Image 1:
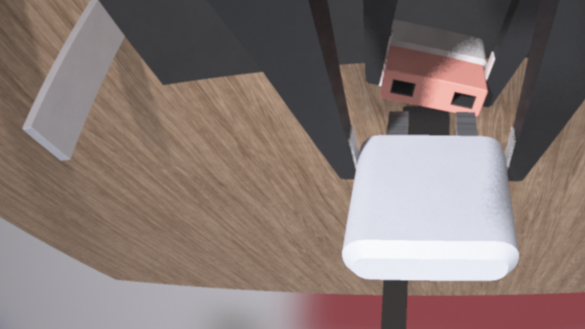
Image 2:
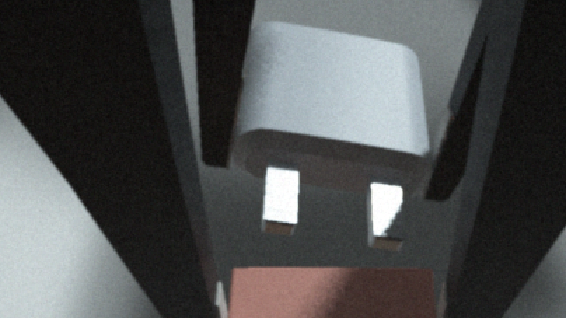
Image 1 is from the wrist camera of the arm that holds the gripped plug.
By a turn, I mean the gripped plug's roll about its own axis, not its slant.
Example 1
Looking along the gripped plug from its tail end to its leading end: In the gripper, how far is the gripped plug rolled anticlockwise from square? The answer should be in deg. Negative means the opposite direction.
0

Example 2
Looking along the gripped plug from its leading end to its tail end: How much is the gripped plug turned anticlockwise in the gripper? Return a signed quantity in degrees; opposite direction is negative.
0
